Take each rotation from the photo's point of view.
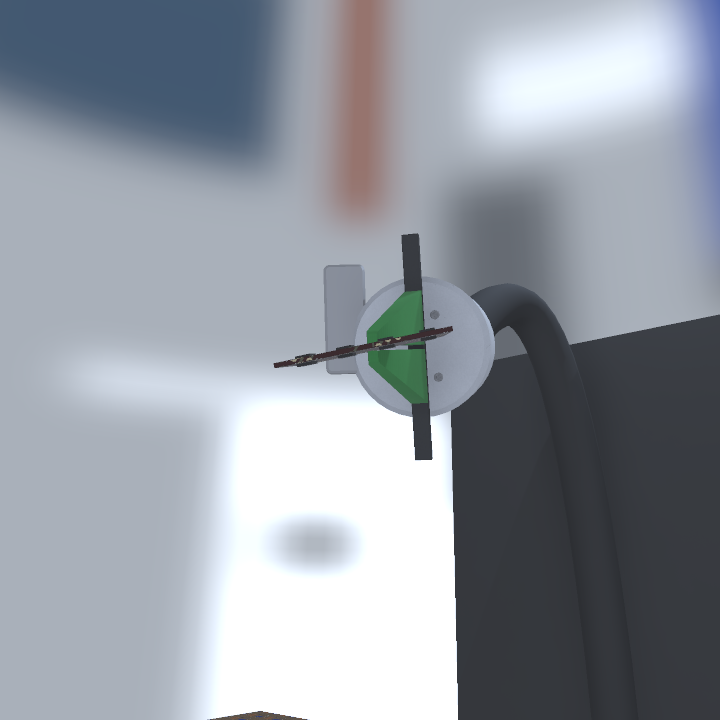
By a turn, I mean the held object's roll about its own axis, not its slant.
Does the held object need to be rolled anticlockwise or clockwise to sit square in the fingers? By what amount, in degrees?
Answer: 8° clockwise
